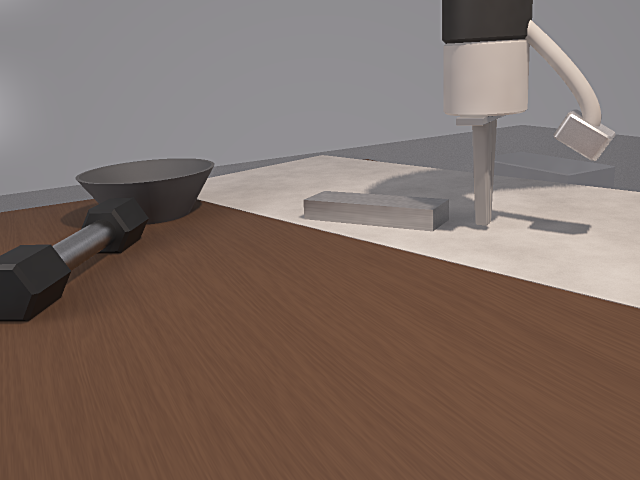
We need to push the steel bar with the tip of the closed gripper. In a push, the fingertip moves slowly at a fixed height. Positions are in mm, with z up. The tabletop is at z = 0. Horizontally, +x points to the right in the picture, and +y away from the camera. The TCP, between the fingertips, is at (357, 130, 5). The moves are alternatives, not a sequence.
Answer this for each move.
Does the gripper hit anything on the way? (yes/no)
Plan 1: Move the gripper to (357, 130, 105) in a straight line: no
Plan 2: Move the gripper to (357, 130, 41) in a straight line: no
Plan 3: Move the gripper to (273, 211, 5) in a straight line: yes
